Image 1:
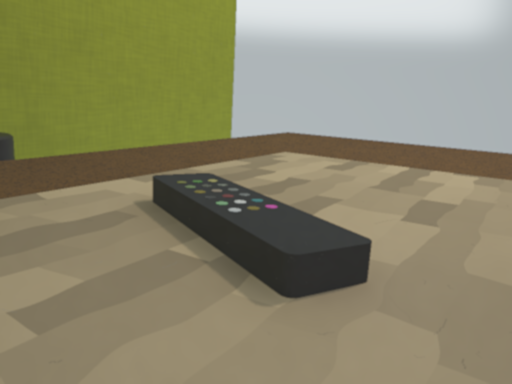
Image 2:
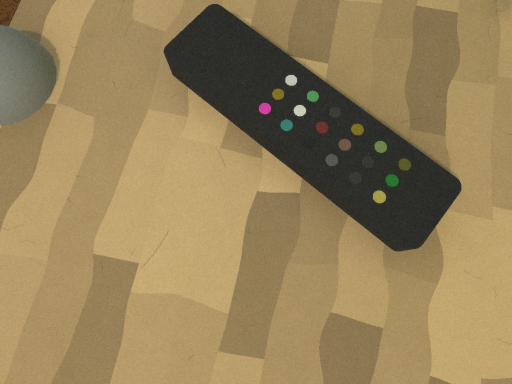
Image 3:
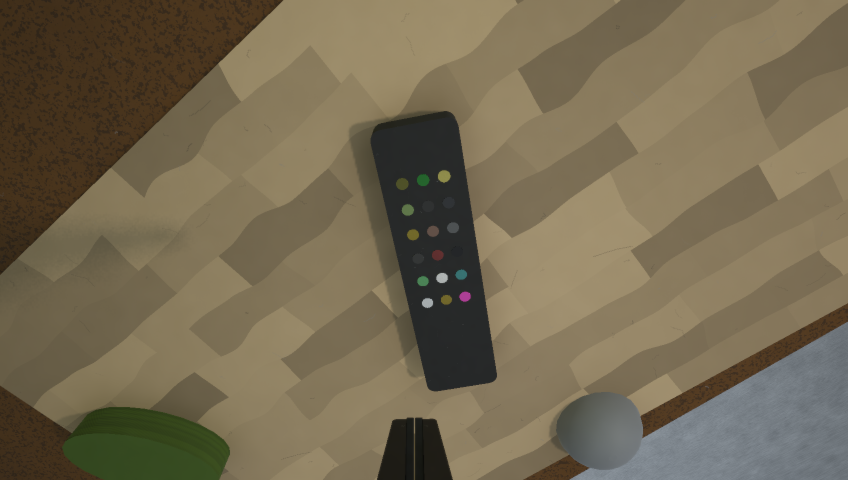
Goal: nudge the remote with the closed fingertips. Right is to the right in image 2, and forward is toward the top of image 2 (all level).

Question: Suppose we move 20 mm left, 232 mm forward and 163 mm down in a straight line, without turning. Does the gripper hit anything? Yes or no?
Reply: No
